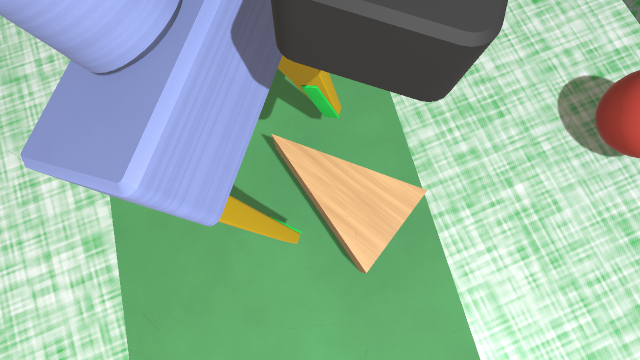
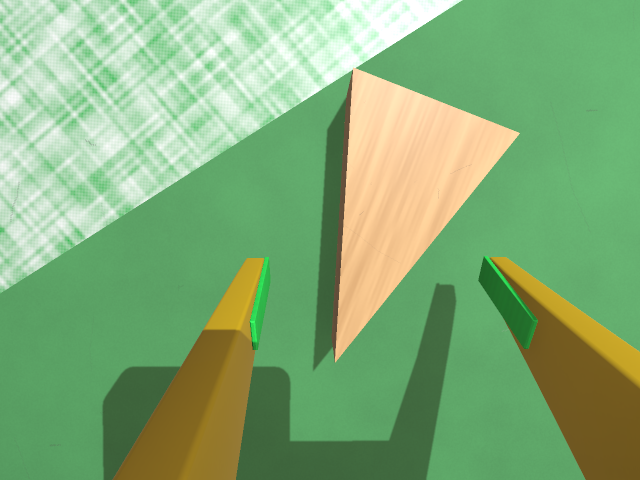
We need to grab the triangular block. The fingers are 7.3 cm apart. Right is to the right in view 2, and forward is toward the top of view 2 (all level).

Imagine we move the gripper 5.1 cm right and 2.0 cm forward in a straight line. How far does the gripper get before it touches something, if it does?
About 2.7 cm
